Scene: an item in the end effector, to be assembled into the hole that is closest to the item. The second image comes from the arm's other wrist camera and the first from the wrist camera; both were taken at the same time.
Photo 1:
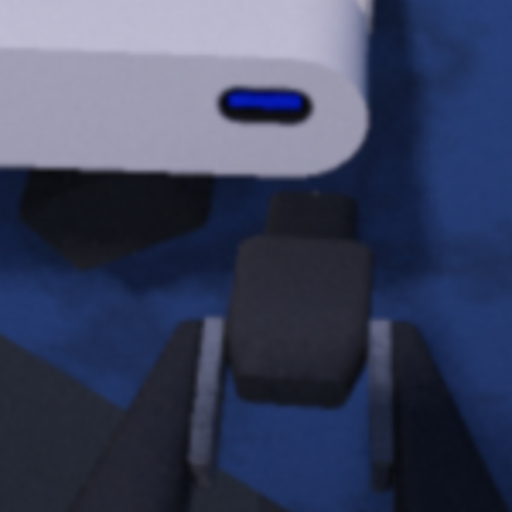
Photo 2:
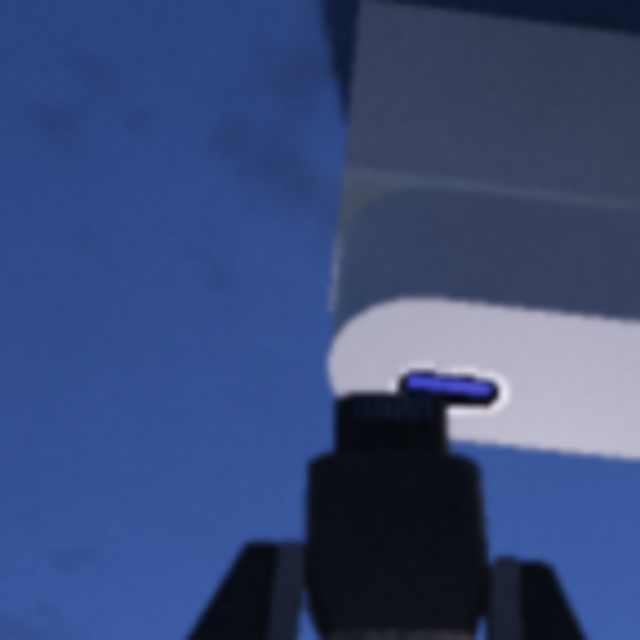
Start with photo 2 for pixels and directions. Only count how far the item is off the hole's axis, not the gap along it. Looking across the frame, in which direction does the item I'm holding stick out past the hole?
To the left.
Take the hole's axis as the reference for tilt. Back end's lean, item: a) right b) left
a
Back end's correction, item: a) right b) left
b
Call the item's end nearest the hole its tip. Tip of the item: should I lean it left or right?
Right.
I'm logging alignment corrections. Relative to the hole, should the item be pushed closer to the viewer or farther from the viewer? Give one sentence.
It should be pushed farther from the viewer.
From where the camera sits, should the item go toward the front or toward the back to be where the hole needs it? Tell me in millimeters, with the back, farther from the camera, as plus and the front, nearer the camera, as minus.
+8 mm
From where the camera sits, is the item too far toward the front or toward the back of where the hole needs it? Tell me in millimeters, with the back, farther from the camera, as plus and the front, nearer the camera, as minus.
-8 mm
